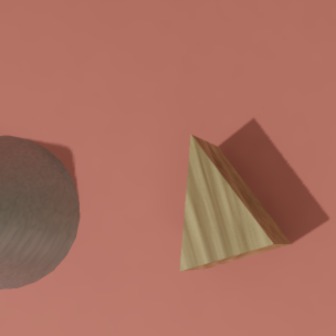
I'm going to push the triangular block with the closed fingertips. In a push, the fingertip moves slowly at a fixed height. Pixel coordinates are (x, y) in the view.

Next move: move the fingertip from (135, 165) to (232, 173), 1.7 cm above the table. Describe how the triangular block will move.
It slides, and turns clockwise by about 45° (seen from above).

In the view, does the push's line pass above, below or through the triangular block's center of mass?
Above it

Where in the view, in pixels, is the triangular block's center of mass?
(227, 218)
